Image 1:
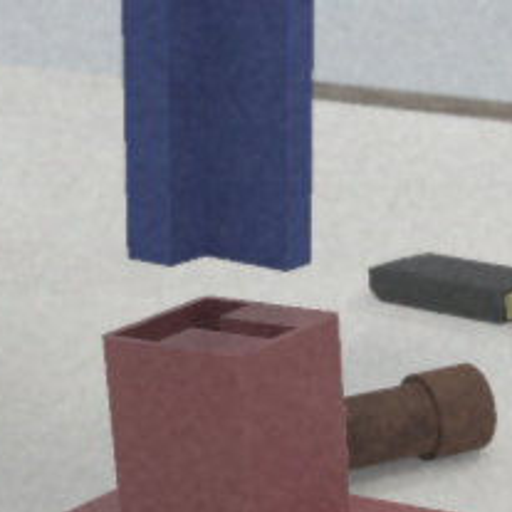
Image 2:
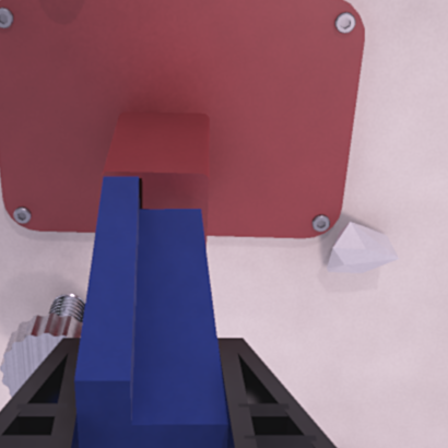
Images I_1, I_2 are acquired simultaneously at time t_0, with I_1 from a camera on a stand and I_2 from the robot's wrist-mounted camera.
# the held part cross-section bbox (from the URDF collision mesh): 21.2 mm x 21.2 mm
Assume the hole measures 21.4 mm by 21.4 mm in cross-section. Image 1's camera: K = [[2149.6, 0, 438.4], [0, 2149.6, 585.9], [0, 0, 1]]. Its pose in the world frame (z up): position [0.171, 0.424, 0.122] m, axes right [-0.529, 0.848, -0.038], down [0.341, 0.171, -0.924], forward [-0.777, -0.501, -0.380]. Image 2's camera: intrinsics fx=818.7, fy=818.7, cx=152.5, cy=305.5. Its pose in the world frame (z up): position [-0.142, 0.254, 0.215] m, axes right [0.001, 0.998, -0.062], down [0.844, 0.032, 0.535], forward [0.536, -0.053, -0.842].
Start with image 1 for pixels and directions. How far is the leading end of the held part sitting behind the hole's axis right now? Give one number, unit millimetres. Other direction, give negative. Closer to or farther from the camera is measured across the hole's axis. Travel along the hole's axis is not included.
3
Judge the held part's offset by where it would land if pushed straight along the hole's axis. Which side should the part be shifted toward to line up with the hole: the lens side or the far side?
the lens side
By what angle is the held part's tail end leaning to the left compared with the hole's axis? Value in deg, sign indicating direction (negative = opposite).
-4
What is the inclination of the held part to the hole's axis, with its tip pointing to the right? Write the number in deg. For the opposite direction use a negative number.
-4
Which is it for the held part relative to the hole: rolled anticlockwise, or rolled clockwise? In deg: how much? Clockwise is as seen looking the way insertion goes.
0°
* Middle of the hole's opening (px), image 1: [221, 324]
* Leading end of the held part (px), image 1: [236, 256]
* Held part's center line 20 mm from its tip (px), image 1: [235, 110]
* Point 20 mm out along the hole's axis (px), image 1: [210, 180]
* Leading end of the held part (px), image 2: [152, 221]
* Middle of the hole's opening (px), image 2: [155, 221]
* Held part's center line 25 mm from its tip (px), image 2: [152, 275]
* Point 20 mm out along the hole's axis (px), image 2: [149, 263]
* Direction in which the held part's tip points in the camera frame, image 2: [0.00, -0.51, 0.86]
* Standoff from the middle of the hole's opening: 9 mm
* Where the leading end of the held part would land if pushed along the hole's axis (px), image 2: [155, 204]
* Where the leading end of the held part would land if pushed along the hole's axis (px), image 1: [240, 317]
